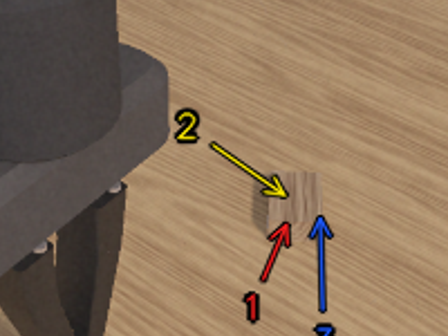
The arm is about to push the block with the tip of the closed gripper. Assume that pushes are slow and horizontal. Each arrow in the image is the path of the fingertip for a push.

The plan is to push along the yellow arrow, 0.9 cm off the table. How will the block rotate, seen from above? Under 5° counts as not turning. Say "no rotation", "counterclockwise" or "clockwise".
clockwise
